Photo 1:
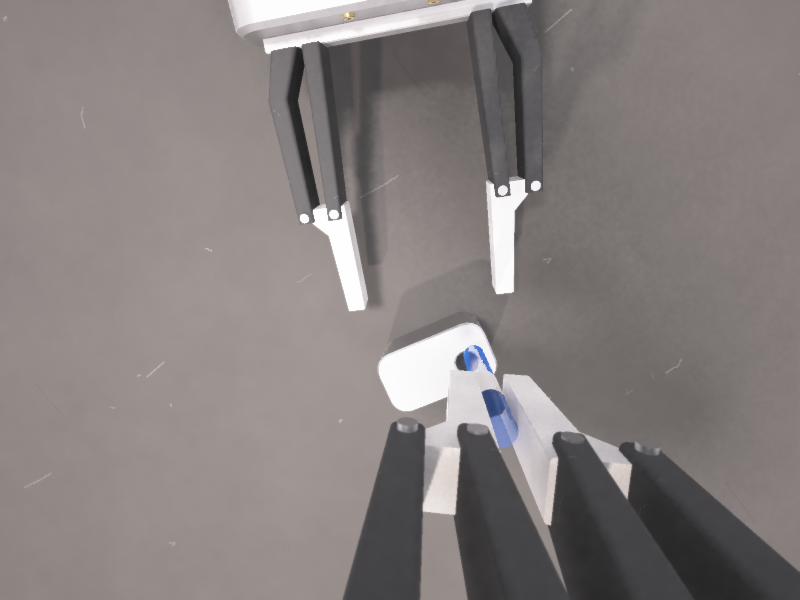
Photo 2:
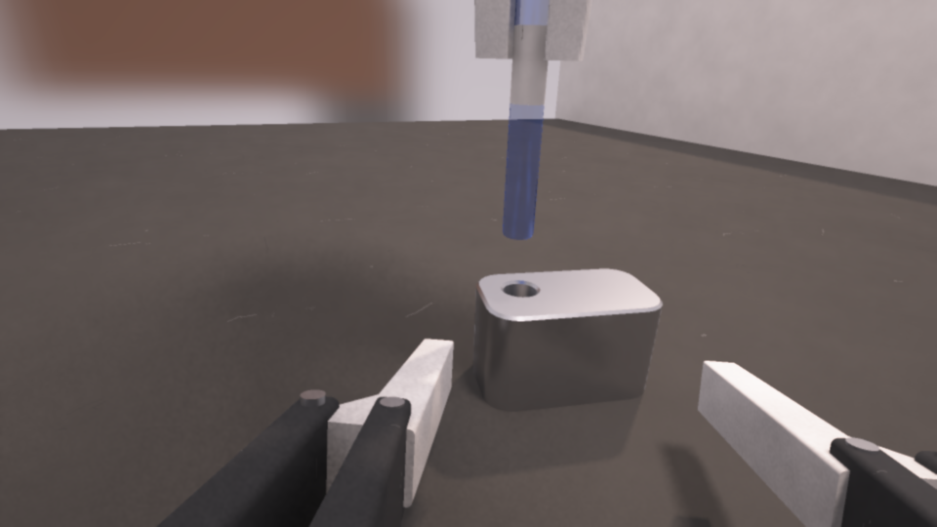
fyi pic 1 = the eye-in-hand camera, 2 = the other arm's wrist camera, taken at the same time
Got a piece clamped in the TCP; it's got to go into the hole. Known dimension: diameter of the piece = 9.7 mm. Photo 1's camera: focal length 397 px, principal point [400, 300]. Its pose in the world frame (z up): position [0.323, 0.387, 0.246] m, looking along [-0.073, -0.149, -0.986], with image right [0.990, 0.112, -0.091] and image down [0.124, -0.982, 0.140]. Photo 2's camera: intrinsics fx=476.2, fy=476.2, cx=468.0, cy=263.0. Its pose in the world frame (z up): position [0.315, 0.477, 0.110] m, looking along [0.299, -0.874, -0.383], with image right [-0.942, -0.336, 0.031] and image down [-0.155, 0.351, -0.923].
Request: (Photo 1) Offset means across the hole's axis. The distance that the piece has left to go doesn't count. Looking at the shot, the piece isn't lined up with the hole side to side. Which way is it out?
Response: Right
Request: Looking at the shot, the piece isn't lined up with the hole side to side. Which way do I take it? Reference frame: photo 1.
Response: Left
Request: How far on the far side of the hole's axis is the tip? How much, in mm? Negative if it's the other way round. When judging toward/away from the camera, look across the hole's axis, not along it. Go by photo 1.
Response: -11
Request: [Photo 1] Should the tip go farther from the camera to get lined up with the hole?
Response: yes
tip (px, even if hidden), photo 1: [473, 354]
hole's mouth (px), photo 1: [467, 363]
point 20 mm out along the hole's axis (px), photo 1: [470, 375]
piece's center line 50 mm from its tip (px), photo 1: [487, 392]
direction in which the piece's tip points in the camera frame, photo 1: [0.09, -0.13, 0.99]
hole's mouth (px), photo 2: [520, 288]
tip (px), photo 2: [517, 235]
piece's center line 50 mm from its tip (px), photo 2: [529, 64]
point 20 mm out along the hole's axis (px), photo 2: [524, 235]
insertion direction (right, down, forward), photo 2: [-0.03, 0.92, 0.38]
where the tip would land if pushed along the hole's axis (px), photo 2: [512, 302]
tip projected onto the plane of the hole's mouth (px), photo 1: [469, 342]
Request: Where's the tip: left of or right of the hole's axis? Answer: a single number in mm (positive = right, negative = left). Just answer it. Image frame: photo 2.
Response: -2
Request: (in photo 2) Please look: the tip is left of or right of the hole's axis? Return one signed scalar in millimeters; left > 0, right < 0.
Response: 2
